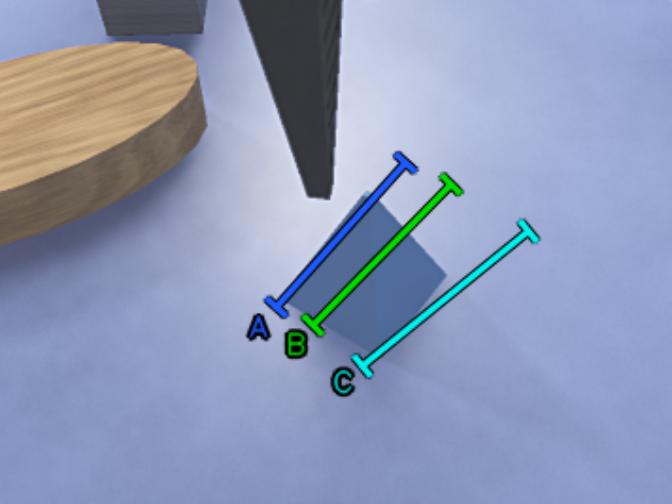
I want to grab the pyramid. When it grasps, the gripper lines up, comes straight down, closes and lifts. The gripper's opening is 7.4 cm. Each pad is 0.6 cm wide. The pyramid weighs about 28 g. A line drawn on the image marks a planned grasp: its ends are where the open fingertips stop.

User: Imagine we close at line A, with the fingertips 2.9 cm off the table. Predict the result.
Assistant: It's held firmly, and lifts cleanly.
